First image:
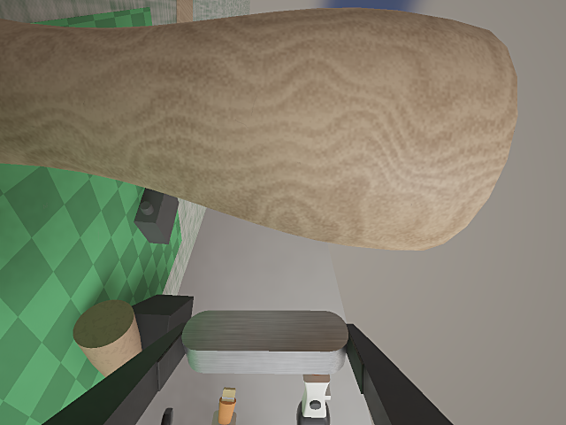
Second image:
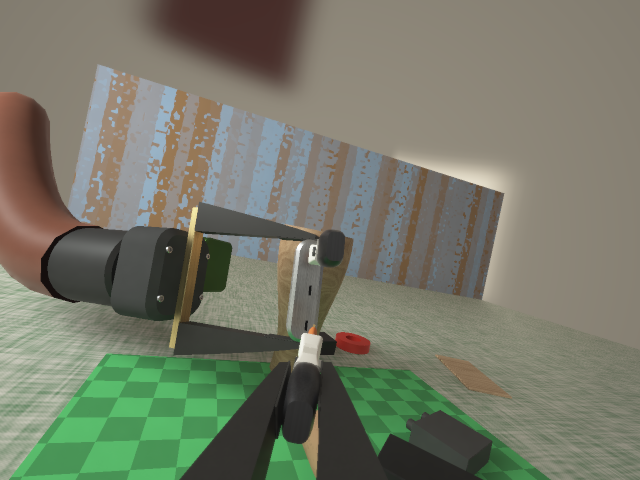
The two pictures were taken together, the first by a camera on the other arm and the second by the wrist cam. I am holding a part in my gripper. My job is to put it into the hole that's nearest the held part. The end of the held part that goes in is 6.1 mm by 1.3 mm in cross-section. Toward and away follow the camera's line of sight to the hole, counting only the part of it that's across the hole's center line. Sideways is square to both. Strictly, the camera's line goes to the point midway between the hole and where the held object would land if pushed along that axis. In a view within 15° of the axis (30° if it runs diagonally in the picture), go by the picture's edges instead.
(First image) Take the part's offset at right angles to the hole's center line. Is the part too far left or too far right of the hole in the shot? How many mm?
Right, 2.3 mm
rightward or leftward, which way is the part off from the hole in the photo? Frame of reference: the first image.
rightward
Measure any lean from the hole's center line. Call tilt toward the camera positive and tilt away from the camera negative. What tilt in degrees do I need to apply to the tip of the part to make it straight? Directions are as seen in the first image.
+5°
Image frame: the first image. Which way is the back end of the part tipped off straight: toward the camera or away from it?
The back end is tipped toward the camera.
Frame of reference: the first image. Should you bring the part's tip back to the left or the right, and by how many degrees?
The left, 15°
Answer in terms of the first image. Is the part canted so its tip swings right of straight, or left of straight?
Right
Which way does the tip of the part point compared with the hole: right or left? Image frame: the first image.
Right
